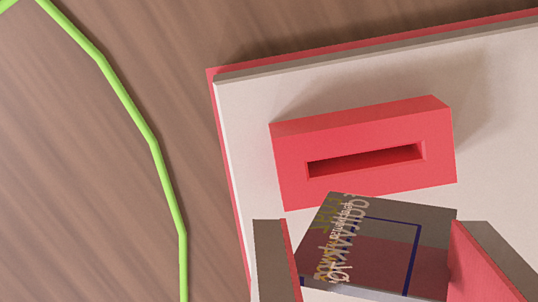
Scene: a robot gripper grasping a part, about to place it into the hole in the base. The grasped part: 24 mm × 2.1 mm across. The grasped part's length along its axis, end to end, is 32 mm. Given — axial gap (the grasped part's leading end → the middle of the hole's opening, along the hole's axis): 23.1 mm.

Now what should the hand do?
Tilt the part's rear end 21° to the right and 4° toward the top of the picture, pivoting on its leading end. Twist it 11° anticlockwise, as seen from its rear end. Shift the part 1 mm toward the top of the picture. Then slide it straight in.

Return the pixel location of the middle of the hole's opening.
[365, 161]

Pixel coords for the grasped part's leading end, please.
[390, 204]

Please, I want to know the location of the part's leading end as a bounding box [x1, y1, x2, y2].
[328, 190, 457, 218]

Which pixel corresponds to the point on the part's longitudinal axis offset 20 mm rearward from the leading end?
[374, 254]

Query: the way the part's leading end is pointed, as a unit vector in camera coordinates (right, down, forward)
[0.36, -0.33, 0.87]

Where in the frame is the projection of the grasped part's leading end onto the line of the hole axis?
[389, 198]

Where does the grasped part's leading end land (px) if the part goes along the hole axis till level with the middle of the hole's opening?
[366, 166]

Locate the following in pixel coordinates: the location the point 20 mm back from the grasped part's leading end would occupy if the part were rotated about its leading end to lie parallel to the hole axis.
[420, 249]
